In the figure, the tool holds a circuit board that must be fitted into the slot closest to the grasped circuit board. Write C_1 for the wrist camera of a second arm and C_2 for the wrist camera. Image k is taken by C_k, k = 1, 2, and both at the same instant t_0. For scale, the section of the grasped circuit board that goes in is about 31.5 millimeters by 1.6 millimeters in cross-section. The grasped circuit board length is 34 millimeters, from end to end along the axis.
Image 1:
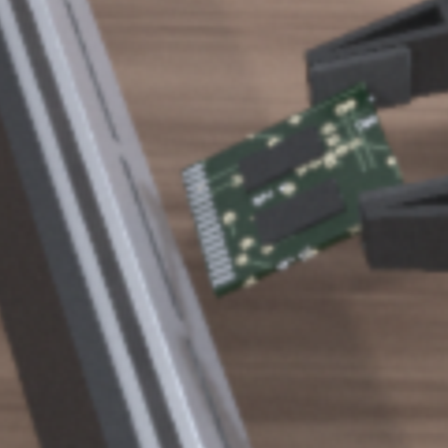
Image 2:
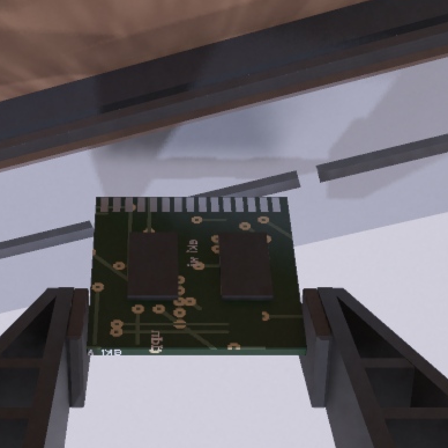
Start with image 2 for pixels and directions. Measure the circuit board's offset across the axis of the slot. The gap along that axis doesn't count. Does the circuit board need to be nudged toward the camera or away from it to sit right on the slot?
Away from it
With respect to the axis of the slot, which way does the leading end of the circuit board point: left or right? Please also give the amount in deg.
0°
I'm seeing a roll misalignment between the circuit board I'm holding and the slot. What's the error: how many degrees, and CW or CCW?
17° CW
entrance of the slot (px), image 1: (150, 236)
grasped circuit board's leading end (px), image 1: (198, 232)
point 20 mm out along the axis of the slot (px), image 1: (261, 183)
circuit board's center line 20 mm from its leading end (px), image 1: (309, 180)
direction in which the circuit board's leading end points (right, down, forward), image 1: [-0.82, 0.43, 0.38]
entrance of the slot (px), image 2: (203, 201)
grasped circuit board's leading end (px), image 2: (191, 199)
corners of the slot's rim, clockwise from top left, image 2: (107, 216), (296, 170), (301, 187), (114, 231)
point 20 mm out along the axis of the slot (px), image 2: (206, 283)
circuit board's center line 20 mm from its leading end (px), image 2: (194, 285)
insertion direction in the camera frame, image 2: [0.00, -0.72, 0.69]
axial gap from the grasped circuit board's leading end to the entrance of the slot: 6.3 mm
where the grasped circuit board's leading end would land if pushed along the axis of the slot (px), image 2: (190, 175)
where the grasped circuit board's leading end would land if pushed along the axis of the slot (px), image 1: (164, 248)
